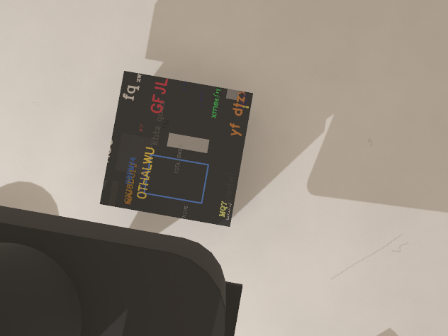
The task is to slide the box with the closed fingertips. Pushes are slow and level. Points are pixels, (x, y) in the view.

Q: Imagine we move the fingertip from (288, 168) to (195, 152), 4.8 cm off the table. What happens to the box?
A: It slides along with almost no turn.
